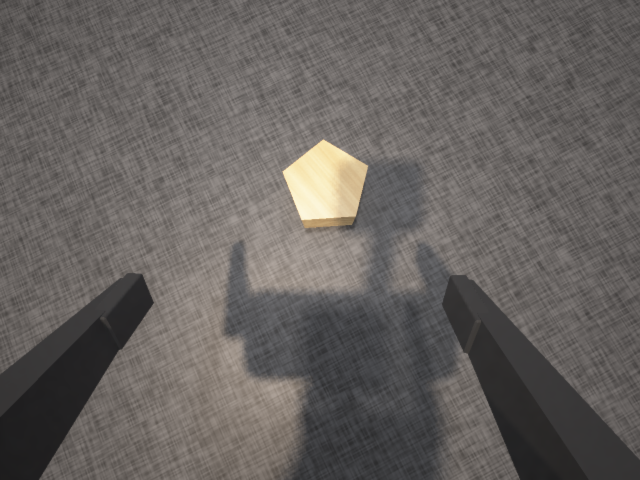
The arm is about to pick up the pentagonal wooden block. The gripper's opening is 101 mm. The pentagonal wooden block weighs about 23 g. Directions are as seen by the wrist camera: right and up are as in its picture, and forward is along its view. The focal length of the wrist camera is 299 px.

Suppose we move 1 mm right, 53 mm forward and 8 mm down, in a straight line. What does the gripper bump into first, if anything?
Nothing

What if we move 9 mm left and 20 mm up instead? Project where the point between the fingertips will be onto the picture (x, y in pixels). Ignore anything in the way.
(269, 230)

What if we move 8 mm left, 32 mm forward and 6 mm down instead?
(283, 289)

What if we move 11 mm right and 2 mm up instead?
(328, 282)

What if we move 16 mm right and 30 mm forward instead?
(337, 277)

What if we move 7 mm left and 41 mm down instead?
(274, 410)

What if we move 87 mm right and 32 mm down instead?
(551, 382)

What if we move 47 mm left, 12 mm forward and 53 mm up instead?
(175, 144)
